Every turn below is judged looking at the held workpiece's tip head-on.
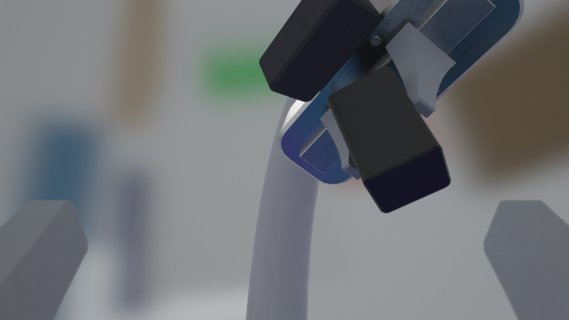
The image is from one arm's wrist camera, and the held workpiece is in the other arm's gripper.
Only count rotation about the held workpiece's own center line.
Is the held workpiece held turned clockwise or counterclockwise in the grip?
clockwise

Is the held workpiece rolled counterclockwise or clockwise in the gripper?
clockwise
